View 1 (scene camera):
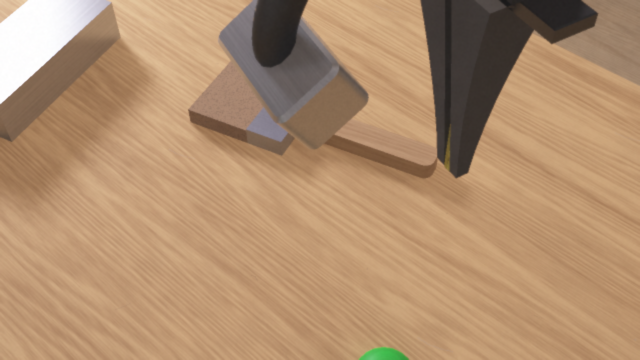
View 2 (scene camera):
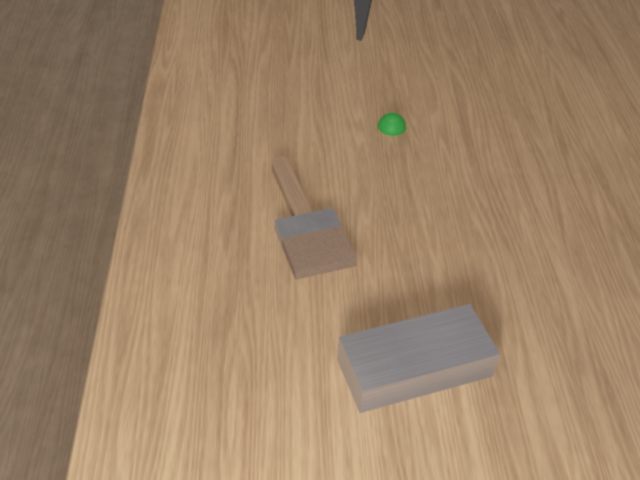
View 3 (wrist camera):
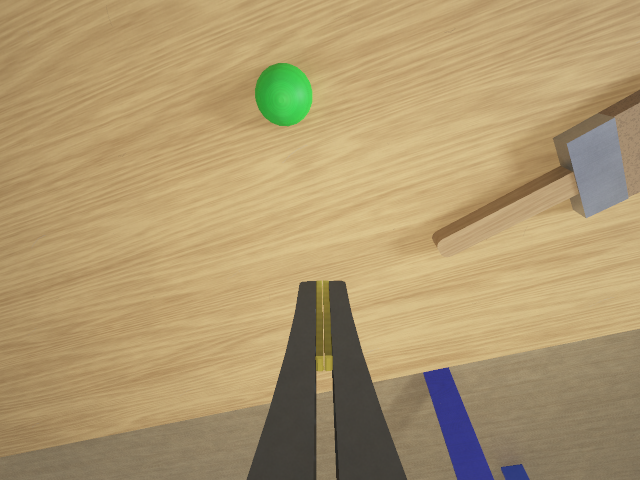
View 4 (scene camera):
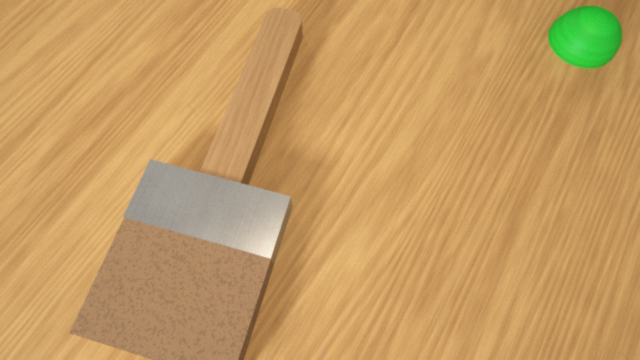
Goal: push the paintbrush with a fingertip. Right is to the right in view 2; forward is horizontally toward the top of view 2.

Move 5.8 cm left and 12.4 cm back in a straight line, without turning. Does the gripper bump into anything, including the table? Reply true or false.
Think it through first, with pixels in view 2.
Path of the gripper's tip: [360, 37] to [303, 106]
Height above the table: 12.1 cm to 12.1 cm
Nothing is in the way.
Answer: false
